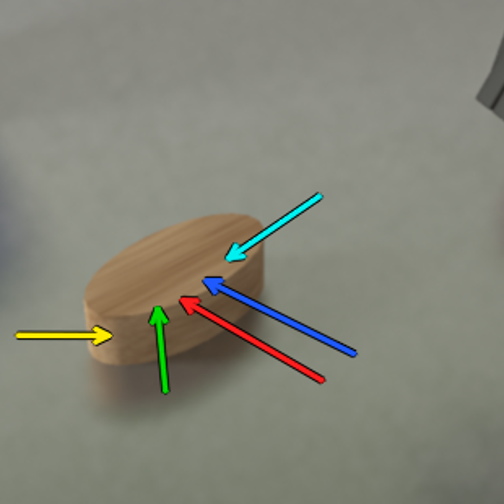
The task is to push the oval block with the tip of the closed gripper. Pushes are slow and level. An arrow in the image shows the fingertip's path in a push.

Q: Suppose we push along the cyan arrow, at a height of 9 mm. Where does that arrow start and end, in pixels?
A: From [319, 196] to [229, 258]

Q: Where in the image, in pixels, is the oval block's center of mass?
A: [177, 287]

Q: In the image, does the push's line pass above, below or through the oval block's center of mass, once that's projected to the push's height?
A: Through it

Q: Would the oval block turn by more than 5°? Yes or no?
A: No
